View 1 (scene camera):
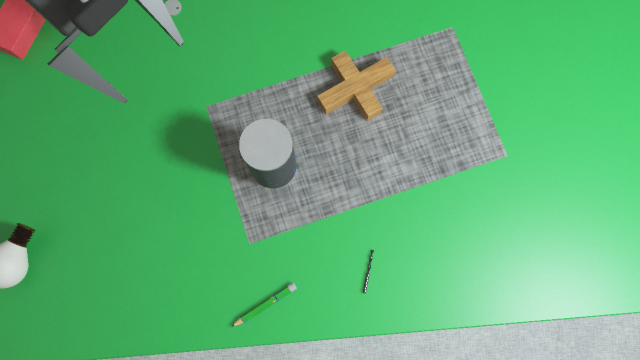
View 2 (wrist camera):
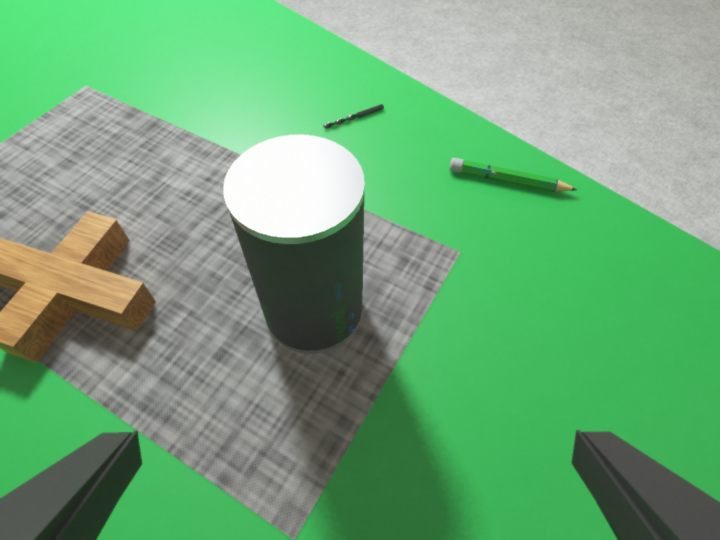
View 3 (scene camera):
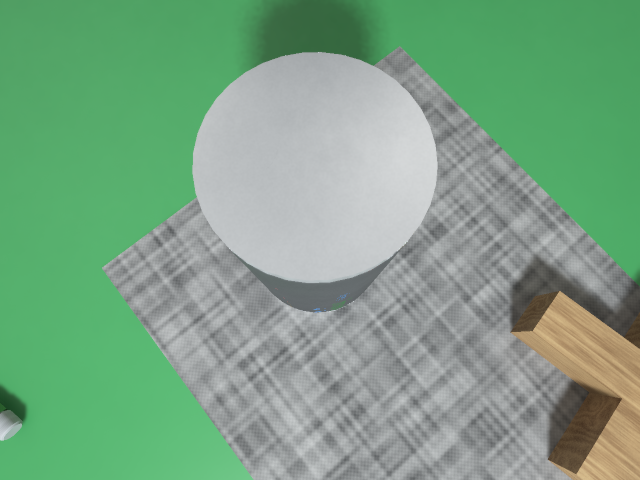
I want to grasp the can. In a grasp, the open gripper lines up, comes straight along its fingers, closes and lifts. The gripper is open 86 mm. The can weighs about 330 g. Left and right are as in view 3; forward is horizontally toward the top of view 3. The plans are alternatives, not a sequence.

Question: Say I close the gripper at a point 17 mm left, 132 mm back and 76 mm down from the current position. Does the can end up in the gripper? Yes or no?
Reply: Yes

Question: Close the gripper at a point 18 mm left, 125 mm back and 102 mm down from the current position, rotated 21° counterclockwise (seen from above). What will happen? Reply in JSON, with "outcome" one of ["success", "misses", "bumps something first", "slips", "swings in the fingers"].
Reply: {"outcome": "success"}

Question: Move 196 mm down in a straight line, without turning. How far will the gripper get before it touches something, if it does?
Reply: About 186 mm

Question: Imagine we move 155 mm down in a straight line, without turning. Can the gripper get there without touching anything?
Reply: Yes.

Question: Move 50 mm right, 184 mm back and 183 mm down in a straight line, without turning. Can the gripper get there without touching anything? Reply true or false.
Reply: false
